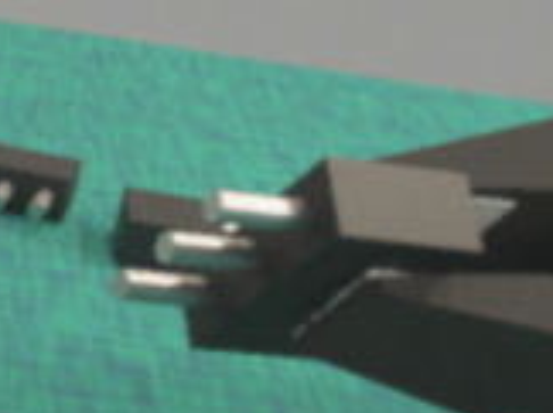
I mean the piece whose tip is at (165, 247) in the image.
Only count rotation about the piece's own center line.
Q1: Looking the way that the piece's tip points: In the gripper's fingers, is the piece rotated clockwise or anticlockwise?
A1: Anticlockwise
